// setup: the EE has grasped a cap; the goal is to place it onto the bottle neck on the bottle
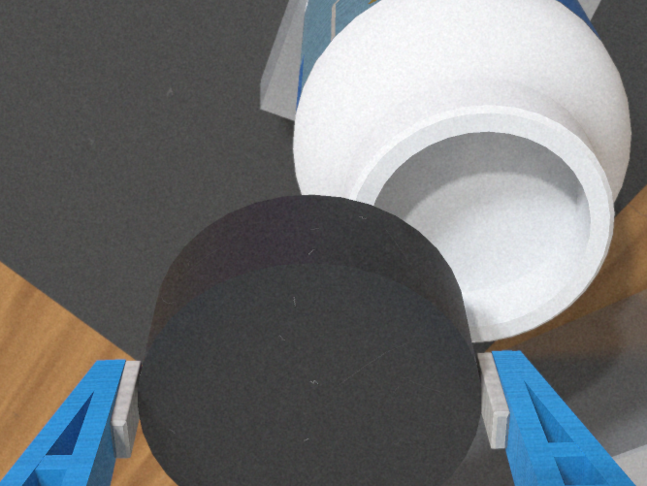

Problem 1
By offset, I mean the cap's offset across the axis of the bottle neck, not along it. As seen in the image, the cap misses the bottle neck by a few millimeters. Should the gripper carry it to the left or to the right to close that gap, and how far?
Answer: To the right, 28.1 mm
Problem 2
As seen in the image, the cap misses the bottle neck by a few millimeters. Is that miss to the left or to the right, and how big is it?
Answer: To the left, 28.1 mm
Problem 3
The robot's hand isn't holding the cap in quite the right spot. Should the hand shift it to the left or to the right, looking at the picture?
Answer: It should shift it to the right.
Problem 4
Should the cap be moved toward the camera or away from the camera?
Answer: toward the camera
